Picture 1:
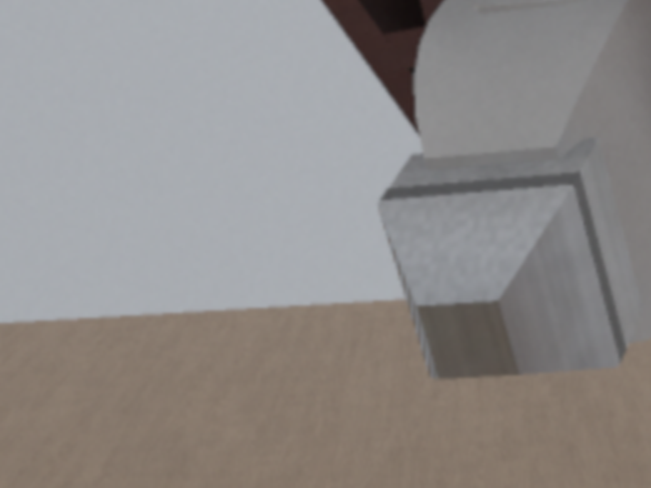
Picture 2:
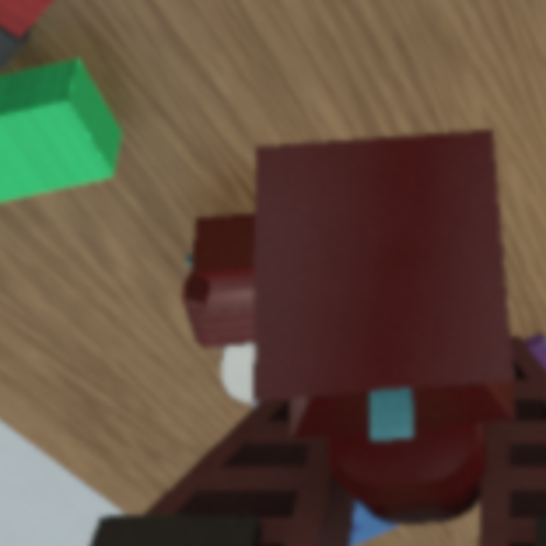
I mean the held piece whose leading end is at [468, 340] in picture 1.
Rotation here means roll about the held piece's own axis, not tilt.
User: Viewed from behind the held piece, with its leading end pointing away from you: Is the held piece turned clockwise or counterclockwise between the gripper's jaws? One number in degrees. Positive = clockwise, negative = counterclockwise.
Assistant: -5
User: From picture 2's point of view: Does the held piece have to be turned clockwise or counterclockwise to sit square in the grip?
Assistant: clockwise
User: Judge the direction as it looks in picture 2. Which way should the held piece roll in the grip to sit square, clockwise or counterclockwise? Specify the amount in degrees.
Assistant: 5° clockwise
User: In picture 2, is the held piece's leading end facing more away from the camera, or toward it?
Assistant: away
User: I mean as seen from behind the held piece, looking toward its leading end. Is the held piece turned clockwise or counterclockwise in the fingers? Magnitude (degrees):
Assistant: 5° counterclockwise
